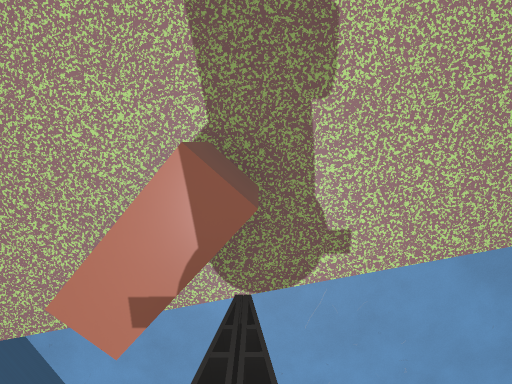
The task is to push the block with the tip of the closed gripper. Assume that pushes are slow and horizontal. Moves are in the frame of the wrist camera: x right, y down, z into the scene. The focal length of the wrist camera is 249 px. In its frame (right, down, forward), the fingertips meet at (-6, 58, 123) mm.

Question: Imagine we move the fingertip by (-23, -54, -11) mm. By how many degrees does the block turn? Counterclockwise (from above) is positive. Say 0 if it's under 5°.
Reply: 29
